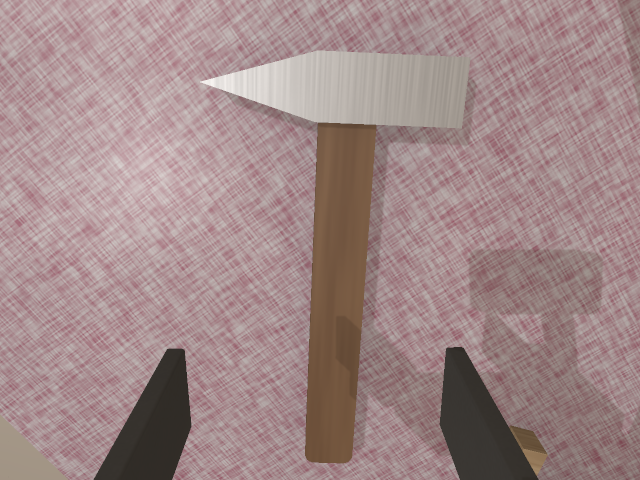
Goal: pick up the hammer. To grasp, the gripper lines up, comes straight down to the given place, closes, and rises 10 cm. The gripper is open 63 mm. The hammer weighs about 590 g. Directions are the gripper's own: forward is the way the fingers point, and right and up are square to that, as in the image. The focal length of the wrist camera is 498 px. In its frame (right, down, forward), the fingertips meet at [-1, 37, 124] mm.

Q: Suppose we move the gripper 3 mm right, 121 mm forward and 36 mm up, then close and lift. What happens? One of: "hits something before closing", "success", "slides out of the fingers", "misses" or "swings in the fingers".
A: success
